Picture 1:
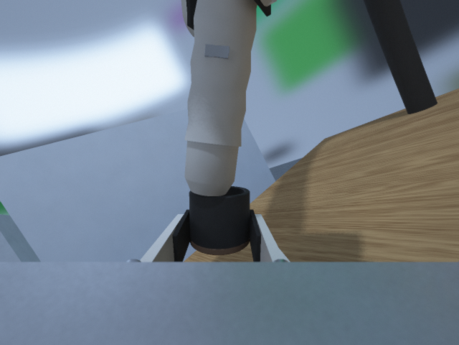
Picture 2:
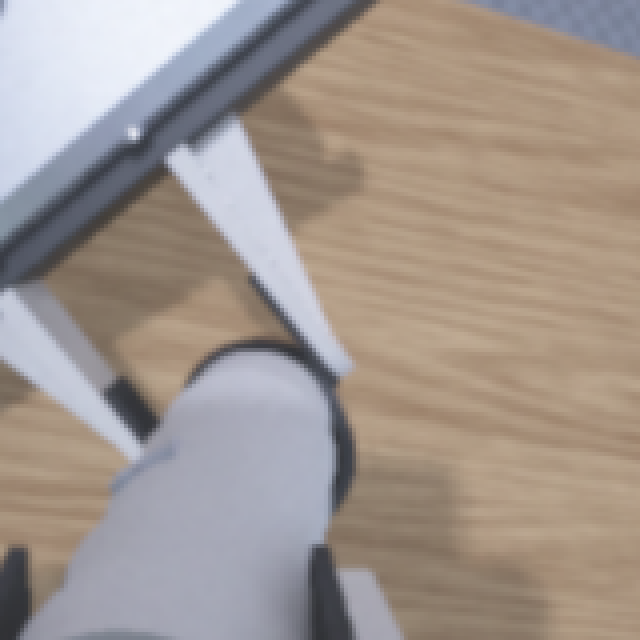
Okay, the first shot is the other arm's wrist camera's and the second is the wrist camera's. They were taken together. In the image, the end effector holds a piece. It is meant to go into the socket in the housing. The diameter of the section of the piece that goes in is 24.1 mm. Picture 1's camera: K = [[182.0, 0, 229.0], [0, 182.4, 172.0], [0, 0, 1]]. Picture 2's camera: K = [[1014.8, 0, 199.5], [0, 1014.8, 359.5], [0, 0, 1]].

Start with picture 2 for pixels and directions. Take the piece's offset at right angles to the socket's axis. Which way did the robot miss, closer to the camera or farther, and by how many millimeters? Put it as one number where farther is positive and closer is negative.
-9.3 mm

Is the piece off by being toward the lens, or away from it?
Toward the lens, 9.3 mm.

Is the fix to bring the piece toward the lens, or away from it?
Away from the lens, 9.3 mm.

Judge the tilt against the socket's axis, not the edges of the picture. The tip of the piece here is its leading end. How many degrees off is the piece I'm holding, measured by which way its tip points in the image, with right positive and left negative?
8°

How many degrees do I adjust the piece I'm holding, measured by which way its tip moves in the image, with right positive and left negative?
-8°

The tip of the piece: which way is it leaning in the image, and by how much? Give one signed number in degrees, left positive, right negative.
-8°
